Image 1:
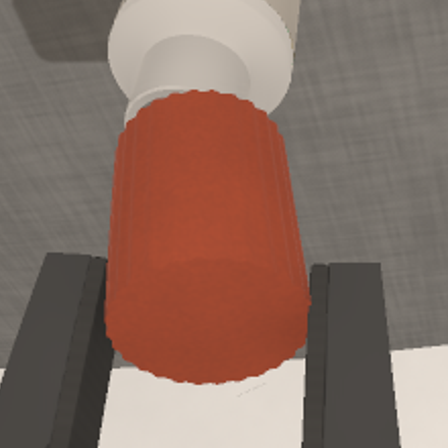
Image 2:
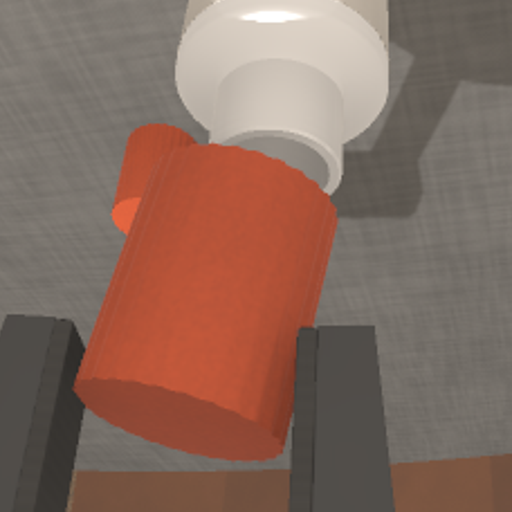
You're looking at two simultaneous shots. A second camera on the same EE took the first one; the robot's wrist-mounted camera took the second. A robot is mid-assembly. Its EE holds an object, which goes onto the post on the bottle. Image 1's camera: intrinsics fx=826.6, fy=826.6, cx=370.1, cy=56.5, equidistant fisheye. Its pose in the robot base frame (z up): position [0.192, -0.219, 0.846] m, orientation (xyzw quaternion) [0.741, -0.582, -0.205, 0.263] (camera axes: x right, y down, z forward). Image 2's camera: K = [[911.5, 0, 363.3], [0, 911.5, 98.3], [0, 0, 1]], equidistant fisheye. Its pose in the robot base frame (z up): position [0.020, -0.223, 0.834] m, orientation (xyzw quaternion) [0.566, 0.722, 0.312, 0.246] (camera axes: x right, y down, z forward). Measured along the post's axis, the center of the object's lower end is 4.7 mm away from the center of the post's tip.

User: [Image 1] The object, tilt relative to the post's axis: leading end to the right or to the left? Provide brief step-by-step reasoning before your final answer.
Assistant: Leading end at (200, 158)
20 mm back along its center line: (206, 269)
If it were straight, that would be at (178, 278)
The difference has a component of 25.4 px to the right
At about 8.4 px/mm, that's 25.4 / 8.4 = 3.0 mm
Its tail end leans asin(3.0 / 20) = 9° that way, so its leading end points to the left
=> Left

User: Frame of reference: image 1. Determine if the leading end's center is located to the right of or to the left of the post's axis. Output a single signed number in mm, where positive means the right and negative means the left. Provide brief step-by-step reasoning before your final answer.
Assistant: Leading end at (200, 158), post at (182, 132)
Gap along the axis ≈ 4.7 mm
Pushed straight on, it lands at (205, 134)
Its miss has a component of 23.3 px to the right
Scale that way ≈ 7.1 px/mm
Offset = 23.3 / 7.1 = 3.3 mm
=> 3.3

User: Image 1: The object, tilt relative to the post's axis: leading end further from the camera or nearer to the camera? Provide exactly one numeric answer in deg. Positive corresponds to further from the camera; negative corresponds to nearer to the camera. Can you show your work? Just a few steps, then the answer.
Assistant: Leading end at (200, 158)
20 mm back along its center line: (206, 269)
If it were straight, that would be at (178, 278)
The difference has a component of 11.9 px nearer to the camera
At about 4.76 px/mm, that's 11.9 / 4.76 = 2.5 mm
Its tail end leans asin(2.5 / 20) = 7° that way, so its leading end points further from the camera
=> 7
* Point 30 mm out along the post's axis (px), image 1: (143, 311)
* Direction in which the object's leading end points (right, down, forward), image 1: [-0.18, -0.56, 0.81]
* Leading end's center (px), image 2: (243, 201)
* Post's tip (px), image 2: (273, 172)
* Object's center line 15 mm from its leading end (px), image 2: (209, 311)
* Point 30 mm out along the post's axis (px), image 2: (256, 395)
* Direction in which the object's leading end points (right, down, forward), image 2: [0.18, -0.77, 0.62]
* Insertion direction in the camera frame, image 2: [0.00, -0.73, 0.68]
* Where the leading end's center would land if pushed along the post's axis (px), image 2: (246, 171)
